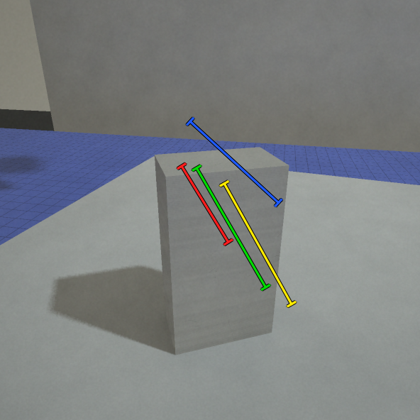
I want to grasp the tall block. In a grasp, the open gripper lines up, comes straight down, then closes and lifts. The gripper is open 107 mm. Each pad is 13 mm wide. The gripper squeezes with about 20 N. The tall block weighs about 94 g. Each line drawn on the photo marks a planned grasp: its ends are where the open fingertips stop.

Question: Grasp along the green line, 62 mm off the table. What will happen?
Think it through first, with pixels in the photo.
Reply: Open fingertips: [196, 168] and [265, 287]
Way in: clear.
The fingers overlap it by 21 mm from their tips.
Width at the pads: 27 mm
Once gripped, the pads press on it head-on.
Weight: about 94 g
Center of mass: [217, 250], 1 mm horizontally from the middle of where it's gripped
The pads can hold that.
Answer: It's held firmly, and lifts cleanly.
